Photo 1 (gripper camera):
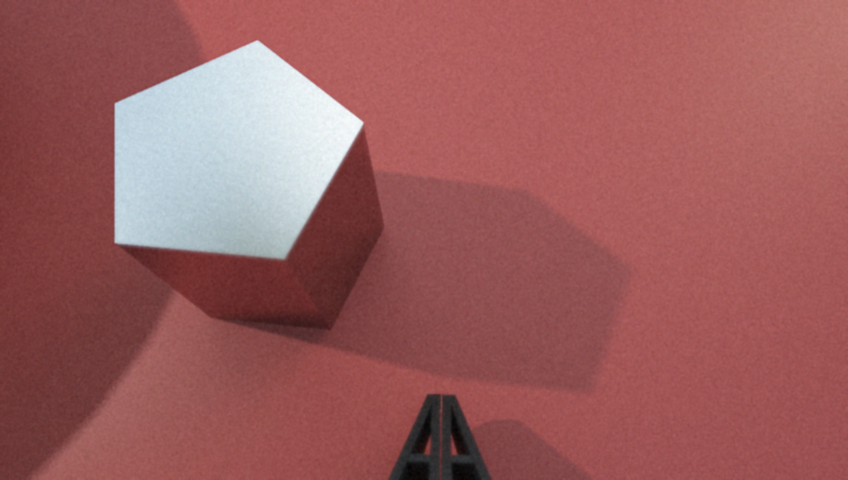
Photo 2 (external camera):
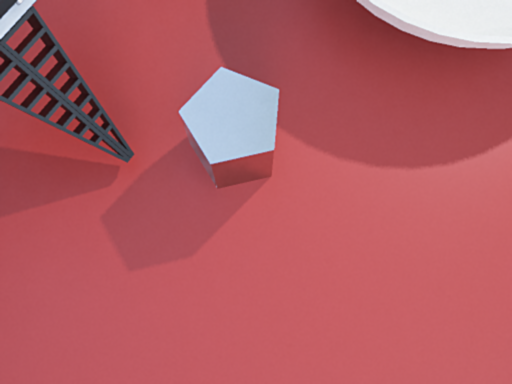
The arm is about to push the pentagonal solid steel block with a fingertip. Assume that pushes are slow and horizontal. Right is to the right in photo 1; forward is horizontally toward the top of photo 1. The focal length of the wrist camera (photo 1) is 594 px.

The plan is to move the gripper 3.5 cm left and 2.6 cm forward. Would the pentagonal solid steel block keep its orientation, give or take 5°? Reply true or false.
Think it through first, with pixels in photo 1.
The push goes from (441, 406) to (275, 281).
In photo 1, it goes mostly left.
The center of mass is at (262, 205). Projected to the push's height, it's at (278, 231).
The push's line passes below the center of mass.
Pushing left, below the center of mass, turns it clockwise.
Answer: false

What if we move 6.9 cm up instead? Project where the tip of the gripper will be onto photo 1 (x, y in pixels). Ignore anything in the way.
(442, 294)

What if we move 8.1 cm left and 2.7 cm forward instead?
(57, 277)

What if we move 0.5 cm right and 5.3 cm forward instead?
(460, 166)
